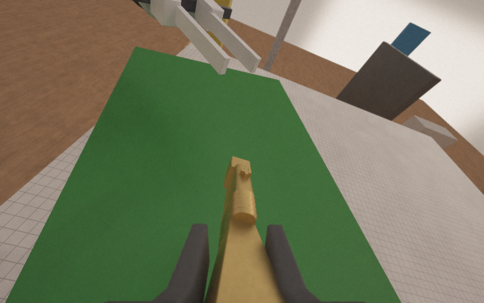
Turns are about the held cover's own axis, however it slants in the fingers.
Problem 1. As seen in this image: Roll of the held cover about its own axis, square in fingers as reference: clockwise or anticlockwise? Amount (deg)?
Clockwise, 17.2°
